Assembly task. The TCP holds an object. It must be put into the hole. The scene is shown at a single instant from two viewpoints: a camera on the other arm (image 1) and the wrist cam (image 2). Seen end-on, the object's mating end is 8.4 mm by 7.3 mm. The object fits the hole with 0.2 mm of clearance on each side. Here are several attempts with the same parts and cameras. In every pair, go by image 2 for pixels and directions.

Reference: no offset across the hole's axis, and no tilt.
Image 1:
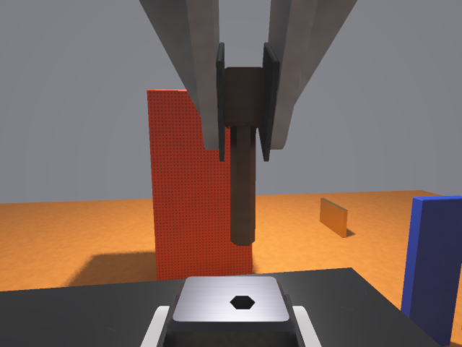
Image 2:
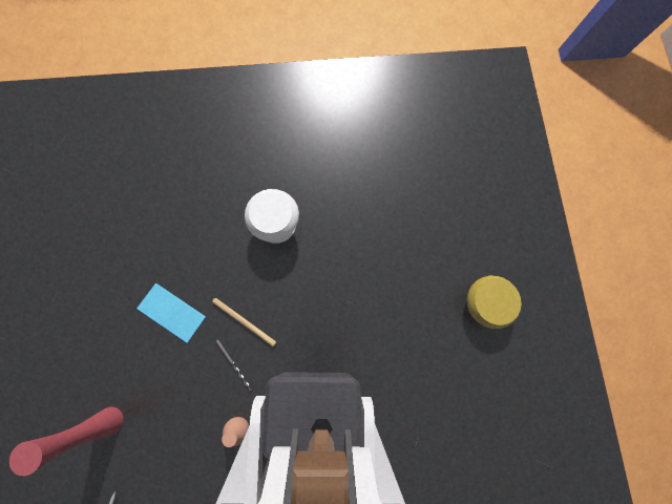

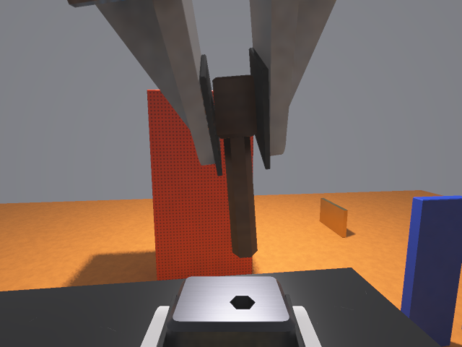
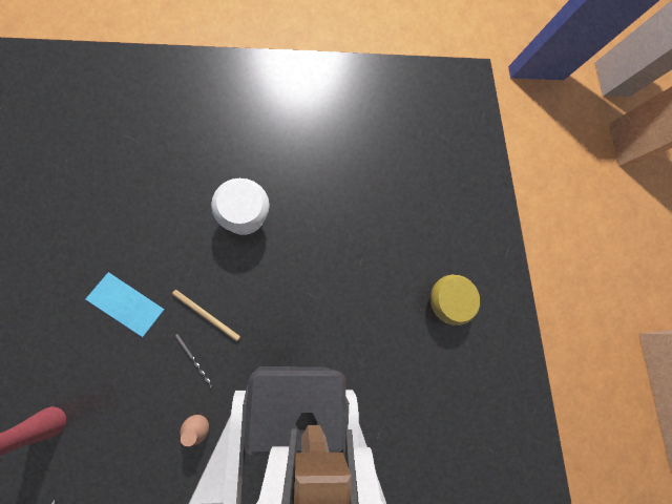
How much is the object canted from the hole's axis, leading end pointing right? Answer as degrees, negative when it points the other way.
4
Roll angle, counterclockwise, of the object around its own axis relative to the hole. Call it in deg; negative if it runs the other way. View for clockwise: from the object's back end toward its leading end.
0
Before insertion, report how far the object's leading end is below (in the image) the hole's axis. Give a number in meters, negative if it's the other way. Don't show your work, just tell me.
0.001
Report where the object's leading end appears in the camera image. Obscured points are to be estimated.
(313, 435)
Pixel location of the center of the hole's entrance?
(306, 423)
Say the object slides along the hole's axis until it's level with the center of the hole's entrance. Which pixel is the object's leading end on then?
(308, 426)
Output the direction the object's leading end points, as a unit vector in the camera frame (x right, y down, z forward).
[-0.09, 0.22, 0.97]

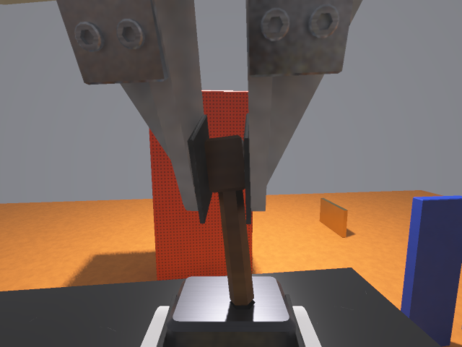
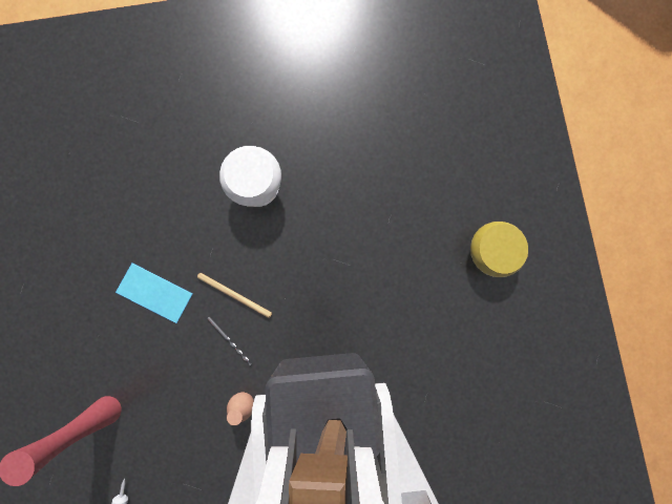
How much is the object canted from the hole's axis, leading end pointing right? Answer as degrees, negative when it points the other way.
6
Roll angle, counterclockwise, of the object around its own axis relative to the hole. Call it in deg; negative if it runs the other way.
-6
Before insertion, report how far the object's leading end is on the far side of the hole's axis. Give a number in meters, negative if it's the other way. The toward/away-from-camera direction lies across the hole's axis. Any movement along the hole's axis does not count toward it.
0.000
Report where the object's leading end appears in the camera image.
(334, 430)
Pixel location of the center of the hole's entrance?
(334, 430)
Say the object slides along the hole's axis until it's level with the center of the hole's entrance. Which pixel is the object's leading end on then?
(334, 430)
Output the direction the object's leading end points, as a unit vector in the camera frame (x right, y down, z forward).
[0.07, 0.17, 0.98]

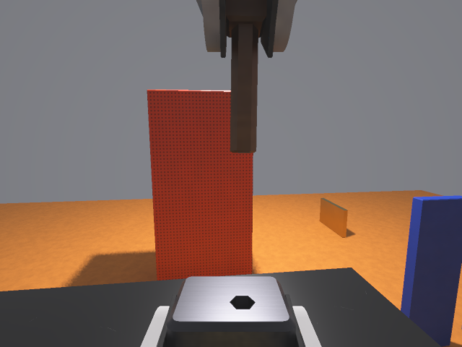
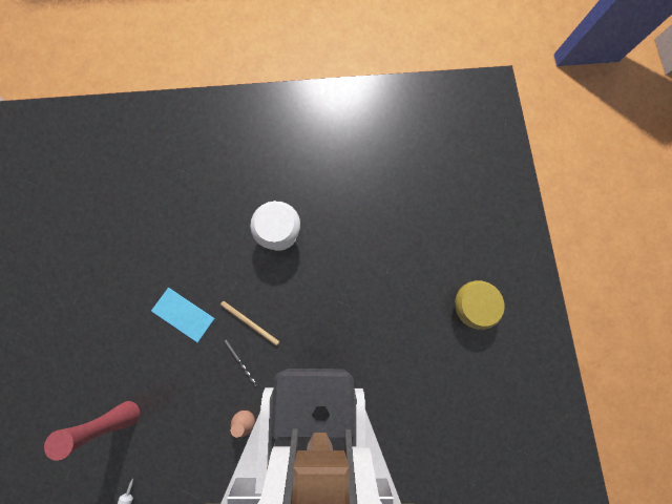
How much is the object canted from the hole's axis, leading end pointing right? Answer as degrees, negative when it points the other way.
-1
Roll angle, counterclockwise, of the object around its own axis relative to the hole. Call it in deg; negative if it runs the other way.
0
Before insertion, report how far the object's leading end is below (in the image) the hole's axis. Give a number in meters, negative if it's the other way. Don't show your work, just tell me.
0.002
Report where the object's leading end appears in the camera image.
(319, 443)
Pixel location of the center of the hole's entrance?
(320, 415)
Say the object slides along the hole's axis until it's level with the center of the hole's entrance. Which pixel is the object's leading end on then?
(320, 418)
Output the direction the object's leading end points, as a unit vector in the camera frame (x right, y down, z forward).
[-0.05, 0.30, 0.95]

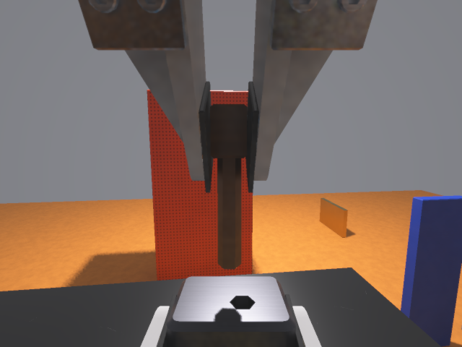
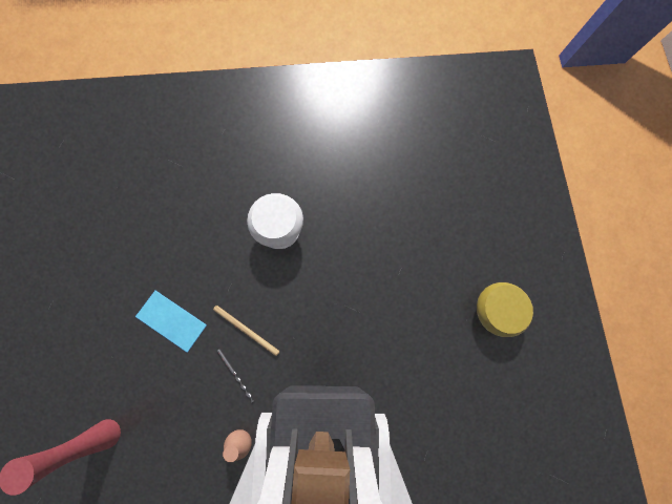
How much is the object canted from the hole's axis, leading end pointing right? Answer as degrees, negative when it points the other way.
0
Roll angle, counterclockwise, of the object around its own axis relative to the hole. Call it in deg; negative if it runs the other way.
-3
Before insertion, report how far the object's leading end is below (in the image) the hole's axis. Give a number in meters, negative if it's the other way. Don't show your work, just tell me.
-0.005
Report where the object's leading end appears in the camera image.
(321, 442)
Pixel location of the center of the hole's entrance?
(333, 450)
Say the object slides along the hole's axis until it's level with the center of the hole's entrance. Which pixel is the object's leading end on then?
(321, 436)
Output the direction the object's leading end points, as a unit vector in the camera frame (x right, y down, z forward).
[-0.03, 0.29, 0.96]
